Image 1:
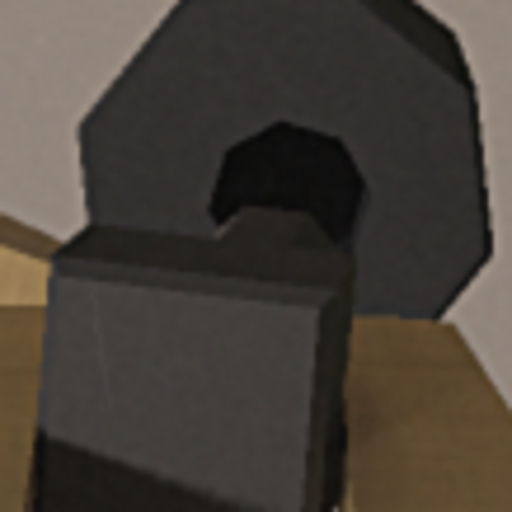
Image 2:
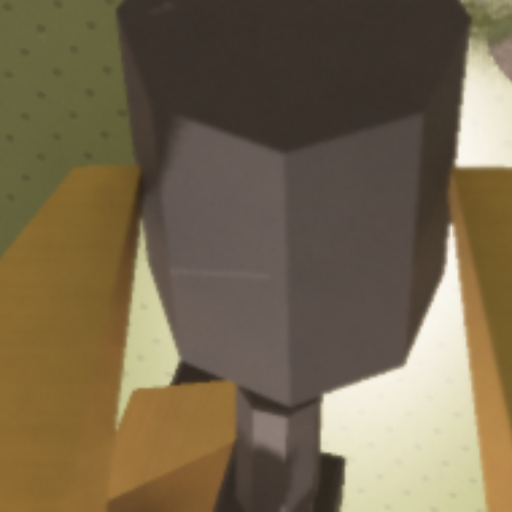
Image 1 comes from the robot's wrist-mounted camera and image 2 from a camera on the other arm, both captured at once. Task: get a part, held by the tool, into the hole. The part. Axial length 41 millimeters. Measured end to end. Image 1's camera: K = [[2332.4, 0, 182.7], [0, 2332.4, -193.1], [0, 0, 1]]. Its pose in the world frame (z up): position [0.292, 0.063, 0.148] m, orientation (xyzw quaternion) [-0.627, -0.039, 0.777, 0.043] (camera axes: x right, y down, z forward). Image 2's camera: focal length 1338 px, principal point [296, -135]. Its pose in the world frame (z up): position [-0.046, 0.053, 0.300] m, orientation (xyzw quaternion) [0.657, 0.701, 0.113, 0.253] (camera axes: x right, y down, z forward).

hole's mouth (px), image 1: [289, 202]
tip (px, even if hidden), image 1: [272, 283]
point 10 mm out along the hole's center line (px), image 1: [286, 223]
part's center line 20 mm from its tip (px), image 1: [231, 343]
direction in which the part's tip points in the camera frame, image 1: [0.18, -0.01, 0.98]
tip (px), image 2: [280, 375]
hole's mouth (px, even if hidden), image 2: [290, 265]
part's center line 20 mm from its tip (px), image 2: [278, 460]
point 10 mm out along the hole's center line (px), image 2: [291, 309]
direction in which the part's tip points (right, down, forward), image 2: [0.02, -0.84, -0.54]
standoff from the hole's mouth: 26.2 mm
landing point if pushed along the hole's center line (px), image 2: [276, 265]
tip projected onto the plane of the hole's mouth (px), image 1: [283, 220]

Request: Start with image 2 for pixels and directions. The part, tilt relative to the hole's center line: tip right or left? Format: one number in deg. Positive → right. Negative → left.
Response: 2

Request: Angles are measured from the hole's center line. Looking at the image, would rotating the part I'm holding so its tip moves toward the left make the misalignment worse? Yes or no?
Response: No

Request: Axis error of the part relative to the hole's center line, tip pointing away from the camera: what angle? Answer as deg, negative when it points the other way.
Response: 6

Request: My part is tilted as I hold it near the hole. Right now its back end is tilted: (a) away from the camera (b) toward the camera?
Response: b

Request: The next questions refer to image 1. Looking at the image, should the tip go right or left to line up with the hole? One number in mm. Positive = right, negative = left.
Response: 0.5

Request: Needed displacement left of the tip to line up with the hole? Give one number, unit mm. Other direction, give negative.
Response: -0.5
